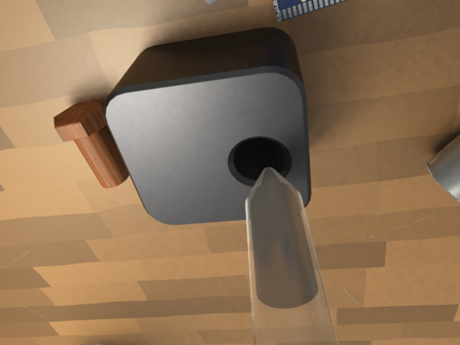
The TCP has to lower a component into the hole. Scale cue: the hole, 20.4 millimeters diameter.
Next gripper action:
Tilt the component's tail end 4° to the left, pivoting on its tip. Move the component 3.5 mm to the left and 4.0 mm toward the viewer. Then push it straight in.
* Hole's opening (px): (259, 163)
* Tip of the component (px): (268, 172)
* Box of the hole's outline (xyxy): [232, 141, 286, 183]
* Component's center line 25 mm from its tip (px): (276, 219)
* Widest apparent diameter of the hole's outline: 54 px
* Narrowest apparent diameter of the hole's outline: 43 px
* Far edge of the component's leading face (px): (268, 177)
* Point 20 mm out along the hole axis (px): (259, 199)
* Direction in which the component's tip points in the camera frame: [-0.01, -0.62, 0.79]
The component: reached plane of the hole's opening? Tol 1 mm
Yes
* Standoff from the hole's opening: 0.3 mm
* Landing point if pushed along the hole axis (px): (268, 171)
